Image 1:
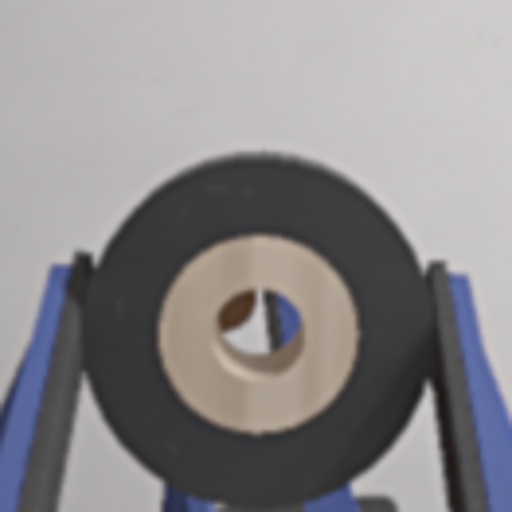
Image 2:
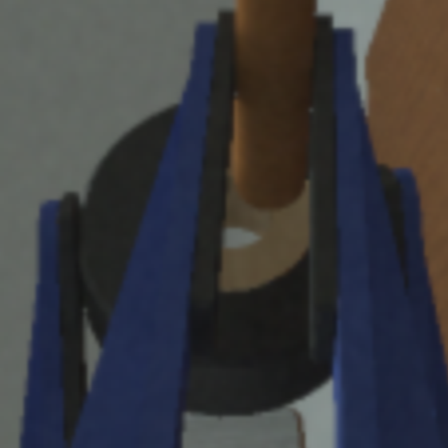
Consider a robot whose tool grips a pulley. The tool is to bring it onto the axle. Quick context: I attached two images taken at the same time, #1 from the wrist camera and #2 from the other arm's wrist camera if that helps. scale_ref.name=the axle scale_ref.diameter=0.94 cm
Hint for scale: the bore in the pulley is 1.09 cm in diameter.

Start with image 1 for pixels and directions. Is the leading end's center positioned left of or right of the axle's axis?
right

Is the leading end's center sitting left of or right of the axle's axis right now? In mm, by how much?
4.9 mm right
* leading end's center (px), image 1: (259,311)
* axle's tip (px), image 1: (222,297)
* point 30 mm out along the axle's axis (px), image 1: (209,364)
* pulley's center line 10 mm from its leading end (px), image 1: (258,331)
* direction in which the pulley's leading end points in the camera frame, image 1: [-0.01, -0.01, 1.00]
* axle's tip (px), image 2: (270,179)
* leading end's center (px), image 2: (232,210)
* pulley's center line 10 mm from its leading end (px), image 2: (232,257)
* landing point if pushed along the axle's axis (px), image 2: (232,185)
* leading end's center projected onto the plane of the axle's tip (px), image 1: (259,301)
